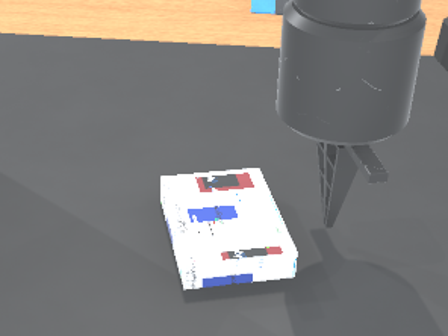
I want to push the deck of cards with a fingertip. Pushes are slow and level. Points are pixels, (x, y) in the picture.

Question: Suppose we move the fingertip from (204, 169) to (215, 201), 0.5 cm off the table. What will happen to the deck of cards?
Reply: It slides along with almost no turn.
